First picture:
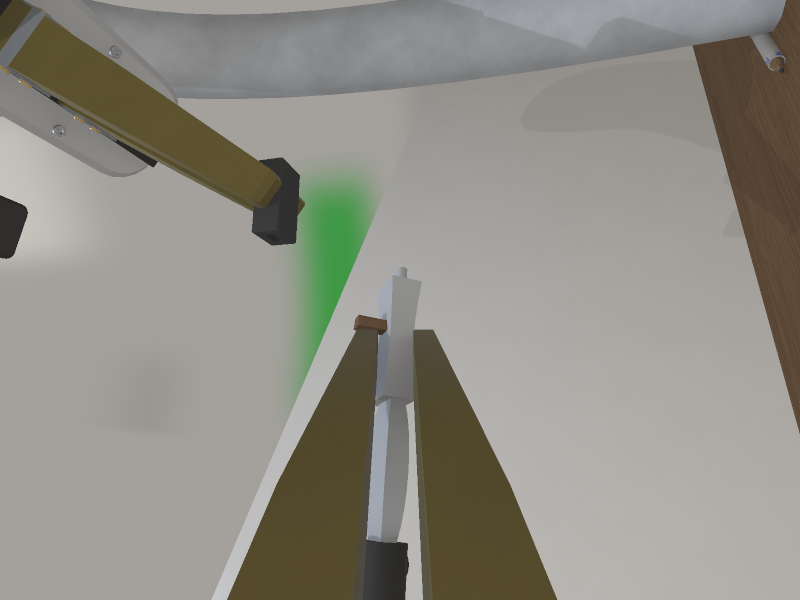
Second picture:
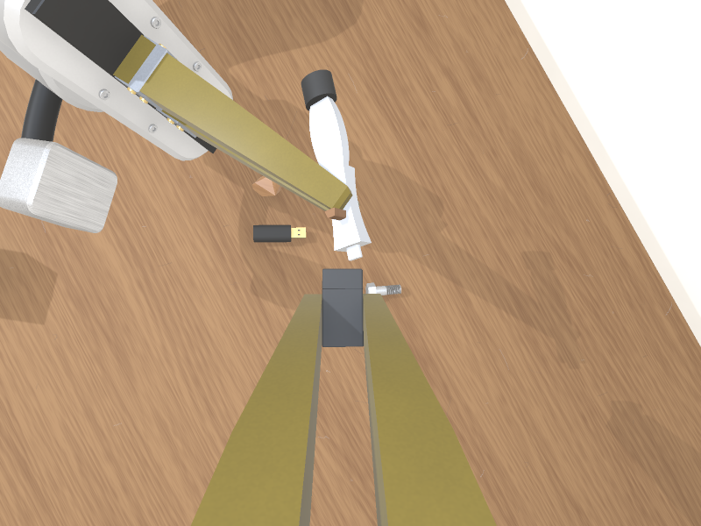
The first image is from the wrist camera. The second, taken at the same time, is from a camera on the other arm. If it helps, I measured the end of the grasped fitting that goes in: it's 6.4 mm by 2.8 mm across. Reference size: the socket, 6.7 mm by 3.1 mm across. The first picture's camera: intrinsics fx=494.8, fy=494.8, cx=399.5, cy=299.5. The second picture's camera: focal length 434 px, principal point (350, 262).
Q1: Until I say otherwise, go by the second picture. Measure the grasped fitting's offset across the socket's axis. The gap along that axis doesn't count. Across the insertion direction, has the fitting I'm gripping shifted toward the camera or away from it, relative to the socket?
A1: It has shifted away from the camera.

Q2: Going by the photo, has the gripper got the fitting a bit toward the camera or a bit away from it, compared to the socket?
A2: A bit away from the camera, 39.2 mm.

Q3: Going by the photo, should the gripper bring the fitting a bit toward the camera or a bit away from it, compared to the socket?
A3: A bit toward the camera, 39.2 mm.

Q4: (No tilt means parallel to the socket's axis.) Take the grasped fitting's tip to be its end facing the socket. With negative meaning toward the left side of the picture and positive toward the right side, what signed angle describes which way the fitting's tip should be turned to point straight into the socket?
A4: -12°

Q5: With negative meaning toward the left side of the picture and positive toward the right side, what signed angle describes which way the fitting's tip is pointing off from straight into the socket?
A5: +12°

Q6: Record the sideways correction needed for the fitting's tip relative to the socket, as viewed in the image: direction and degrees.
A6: Left, 12°

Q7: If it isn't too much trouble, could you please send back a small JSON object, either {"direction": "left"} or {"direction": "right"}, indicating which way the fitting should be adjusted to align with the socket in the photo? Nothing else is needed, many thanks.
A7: {"direction": "left"}

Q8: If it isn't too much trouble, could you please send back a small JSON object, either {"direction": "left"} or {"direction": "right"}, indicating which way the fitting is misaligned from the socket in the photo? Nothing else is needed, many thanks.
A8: {"direction": "right"}
